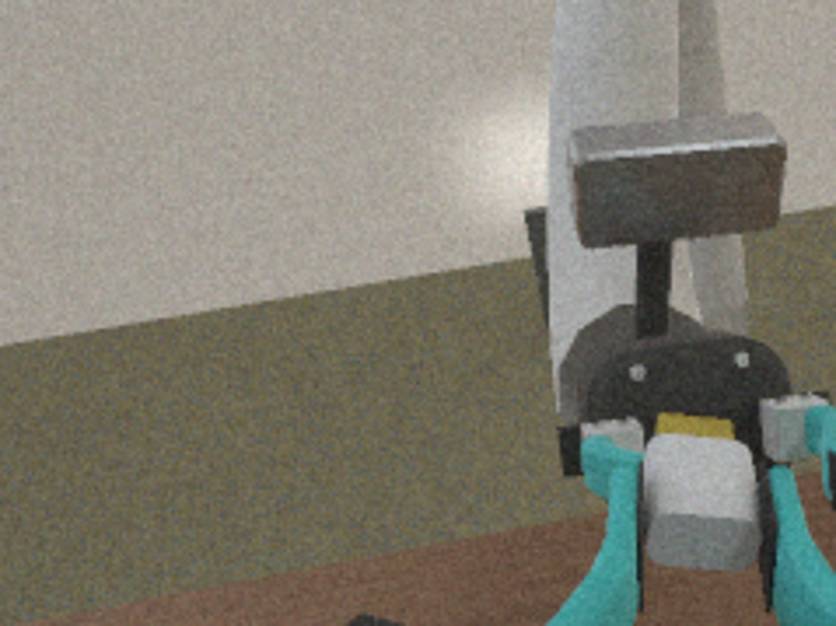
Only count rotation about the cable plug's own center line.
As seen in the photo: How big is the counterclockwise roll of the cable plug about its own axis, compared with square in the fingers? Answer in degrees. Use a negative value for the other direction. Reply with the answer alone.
-7
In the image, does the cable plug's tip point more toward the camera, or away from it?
Away
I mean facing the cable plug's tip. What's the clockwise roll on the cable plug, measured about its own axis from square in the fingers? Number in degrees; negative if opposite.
-7
